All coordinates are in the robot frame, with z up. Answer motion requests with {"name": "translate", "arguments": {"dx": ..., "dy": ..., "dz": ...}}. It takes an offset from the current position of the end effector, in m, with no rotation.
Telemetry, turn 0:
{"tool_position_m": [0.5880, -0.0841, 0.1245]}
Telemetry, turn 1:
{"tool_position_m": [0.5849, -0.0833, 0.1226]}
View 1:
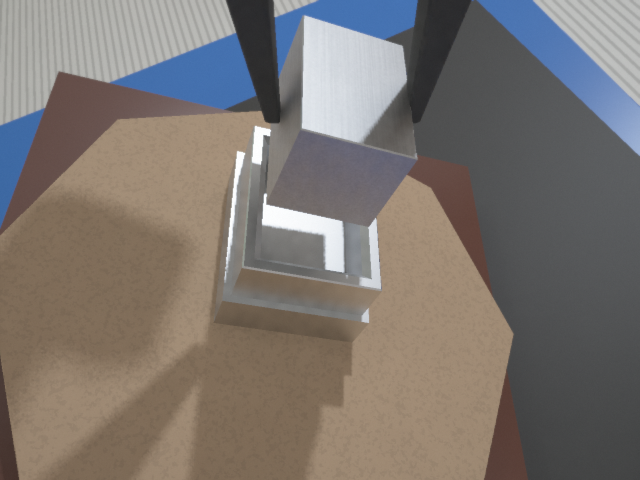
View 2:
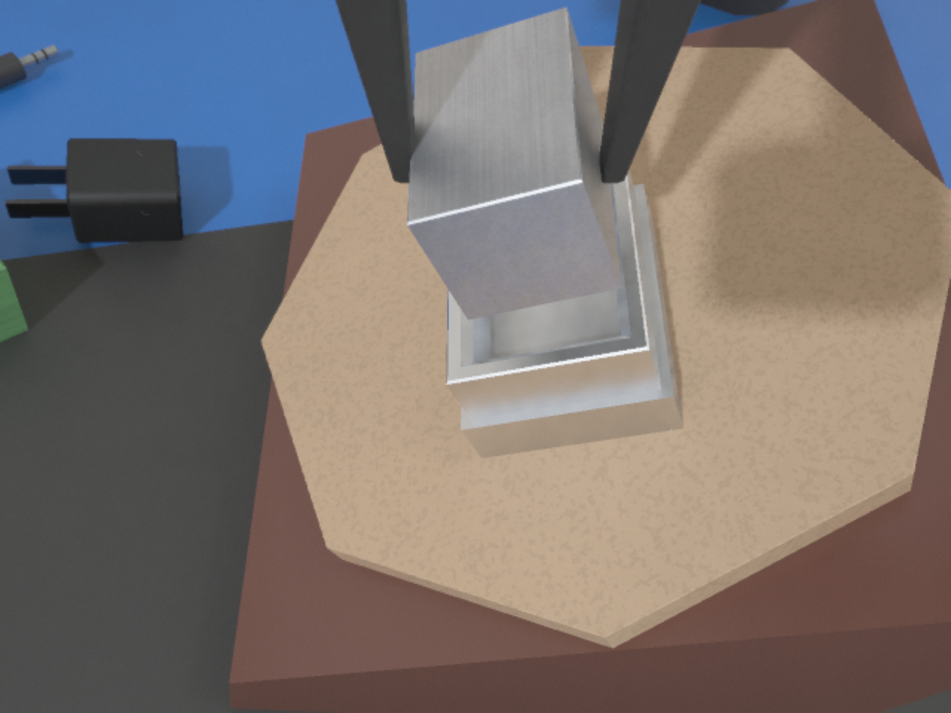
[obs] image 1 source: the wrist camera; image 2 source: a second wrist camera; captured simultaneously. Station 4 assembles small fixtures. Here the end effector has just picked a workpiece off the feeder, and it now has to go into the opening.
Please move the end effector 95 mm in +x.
{"name": "translate", "arguments": {"dx": 0.0950, "dy": 0.0000, "dz": 0.0000}}
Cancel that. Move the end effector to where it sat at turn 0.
{"name": "translate", "arguments": {"dx": 0.0031, "dy": -0.0008, "dz": 0.0019}}
